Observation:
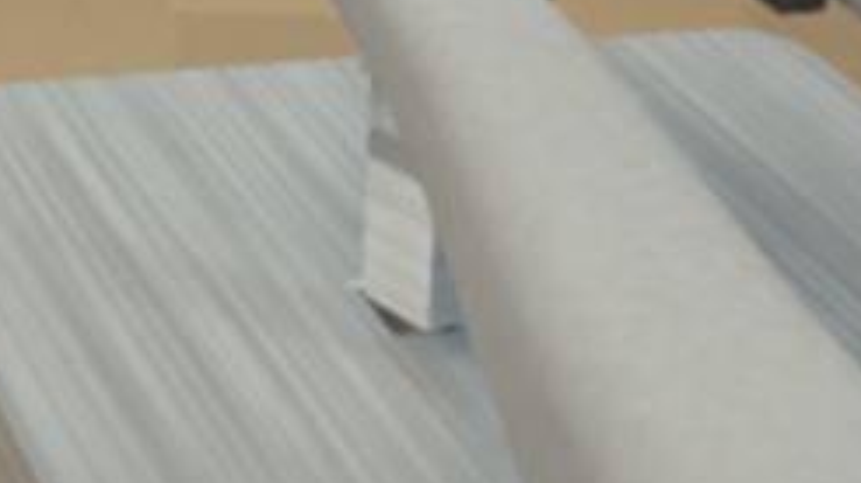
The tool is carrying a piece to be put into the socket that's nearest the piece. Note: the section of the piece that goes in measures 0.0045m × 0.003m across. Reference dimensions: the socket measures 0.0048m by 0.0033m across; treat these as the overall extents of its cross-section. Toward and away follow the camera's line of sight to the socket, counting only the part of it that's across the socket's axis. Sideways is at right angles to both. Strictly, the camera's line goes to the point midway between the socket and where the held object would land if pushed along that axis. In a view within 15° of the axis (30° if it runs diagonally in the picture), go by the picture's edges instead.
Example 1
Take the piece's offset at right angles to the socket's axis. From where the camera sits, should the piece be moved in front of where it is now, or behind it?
behind

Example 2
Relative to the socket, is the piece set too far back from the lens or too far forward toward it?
Too far forward toward the lens, 3.1 mm.

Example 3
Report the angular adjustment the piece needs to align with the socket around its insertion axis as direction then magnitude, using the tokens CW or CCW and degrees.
CW 19

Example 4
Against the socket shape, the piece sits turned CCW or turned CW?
CCW

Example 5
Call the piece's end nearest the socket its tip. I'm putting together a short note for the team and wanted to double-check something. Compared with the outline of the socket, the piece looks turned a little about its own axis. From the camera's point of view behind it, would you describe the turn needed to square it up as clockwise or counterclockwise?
Clockwise
